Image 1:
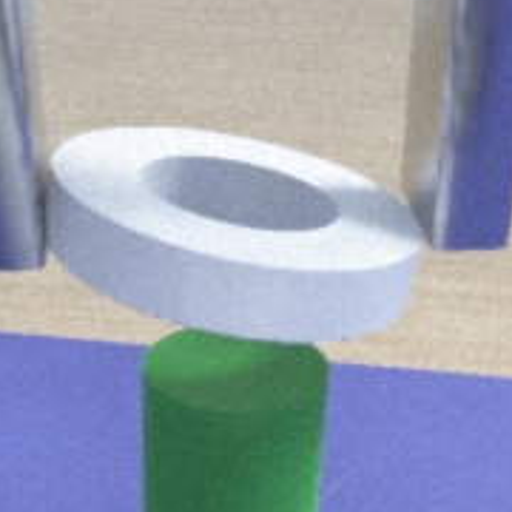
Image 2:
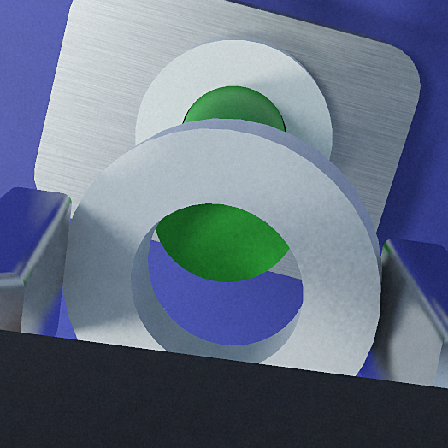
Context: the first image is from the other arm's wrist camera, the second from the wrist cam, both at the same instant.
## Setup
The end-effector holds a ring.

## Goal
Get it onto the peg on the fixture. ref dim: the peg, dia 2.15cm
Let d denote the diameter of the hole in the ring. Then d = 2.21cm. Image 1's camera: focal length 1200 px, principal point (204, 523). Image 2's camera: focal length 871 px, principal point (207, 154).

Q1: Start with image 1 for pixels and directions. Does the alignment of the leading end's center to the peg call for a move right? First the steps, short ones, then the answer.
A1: Leading end at (226, 259), peg at (235, 364)
Gap along the axis ≈ 10.8 mm
Pushed straight on, it lands at (223, 346)
Its miss has a component of 12.9 px left
Scale that way ≈ 8.67 px/mm
Offset = 12.9 / 8.67 = 1.5 mm
Answer: yes

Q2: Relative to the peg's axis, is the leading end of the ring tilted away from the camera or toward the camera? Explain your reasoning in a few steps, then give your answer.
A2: If it were straight, the ring would be seen about 67° from end-on
It's seen about 69° from end-on
Its tail end leans 69 - 67 = 2° away from the camera, so its leading end points toward the camera
Answer: toward

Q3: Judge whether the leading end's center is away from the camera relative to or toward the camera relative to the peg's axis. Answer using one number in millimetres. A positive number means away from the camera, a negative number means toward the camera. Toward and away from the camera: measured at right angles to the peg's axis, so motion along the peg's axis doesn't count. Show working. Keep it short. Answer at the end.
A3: Image 1: leading end at (226, 259), peg at (235, 364)
Image 2: leading end at (227, 268), peg at (226, 212)
Let g be the gap along the axis, d the offset away from image 1's camera, and s the offset to the right in image 1
s ≈ -1.5 mm
In image 1 it looks 11.6 mm out along the axis: 0.88 g + 0.47 d = 11.6
In image 2 it looks 7.4 mm out along the axis: 0.28 g + 0.95 d - 0.13 s = 7.4
Solving: g = 10.8 mm, d = 4.4 mm
Answer: 4.4

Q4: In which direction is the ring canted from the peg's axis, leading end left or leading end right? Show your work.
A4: Leading end at (226, 259)
10 mm back along its center line: (244, 171)
If it were straight, that would be at (229, 171)
The difference has a component of 15.2 px right
At about 9.34 px/mm, that's 15.2 / 9.34 = 1.6 mm
Its tail end leans asin(1.6 / 10) = 9° that way, so its leading end points left
Answer: left
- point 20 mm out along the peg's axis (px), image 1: (242, 193)
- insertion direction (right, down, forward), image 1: [-0.02, 0.81, 0.58]
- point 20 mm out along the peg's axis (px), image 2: (221, 257)
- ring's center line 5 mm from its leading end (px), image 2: (219, 280)
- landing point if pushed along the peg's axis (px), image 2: (229, 243)
